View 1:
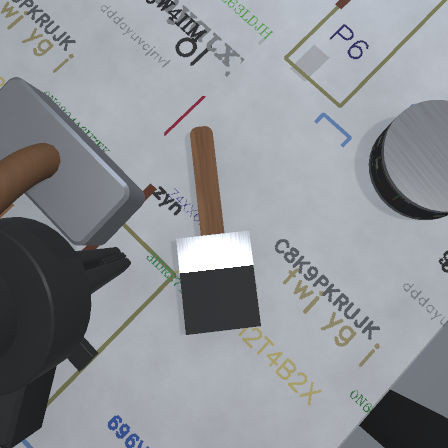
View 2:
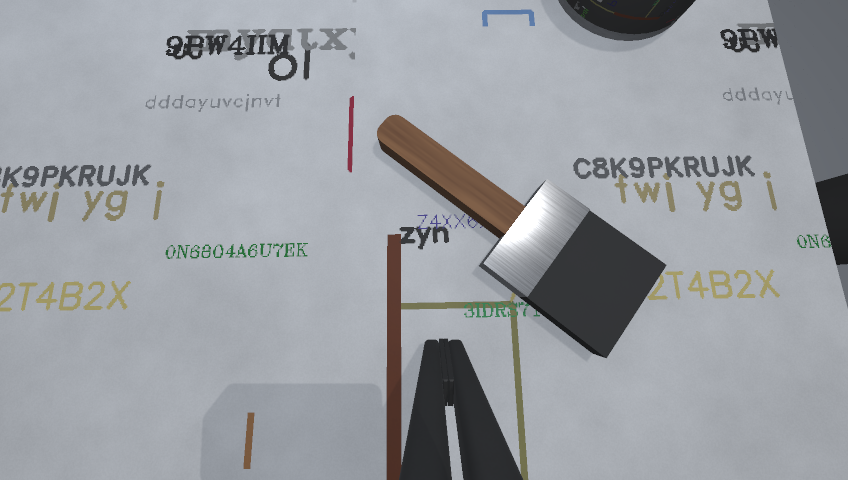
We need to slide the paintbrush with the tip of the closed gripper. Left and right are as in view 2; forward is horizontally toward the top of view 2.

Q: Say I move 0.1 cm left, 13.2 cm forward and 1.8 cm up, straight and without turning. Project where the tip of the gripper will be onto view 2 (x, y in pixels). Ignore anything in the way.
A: [441, 77]

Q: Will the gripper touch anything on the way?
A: No.
